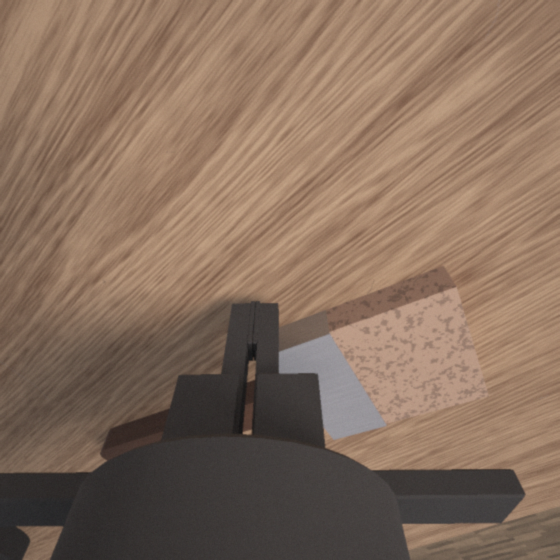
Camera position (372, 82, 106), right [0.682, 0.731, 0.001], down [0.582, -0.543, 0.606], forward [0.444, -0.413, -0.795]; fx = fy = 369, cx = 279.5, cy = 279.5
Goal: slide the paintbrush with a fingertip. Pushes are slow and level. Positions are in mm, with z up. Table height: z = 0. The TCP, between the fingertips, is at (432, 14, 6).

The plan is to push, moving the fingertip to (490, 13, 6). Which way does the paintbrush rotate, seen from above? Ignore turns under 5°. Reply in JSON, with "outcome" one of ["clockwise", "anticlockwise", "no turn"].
{"outcome": "clockwise"}

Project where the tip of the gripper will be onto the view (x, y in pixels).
(349, 383)

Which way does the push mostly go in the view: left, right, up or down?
right

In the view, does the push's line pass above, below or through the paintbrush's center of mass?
Above it

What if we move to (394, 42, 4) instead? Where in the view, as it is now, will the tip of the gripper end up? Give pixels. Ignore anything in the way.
(232, 184)

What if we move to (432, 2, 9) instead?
(232, 331)

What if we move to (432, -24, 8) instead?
(189, 360)
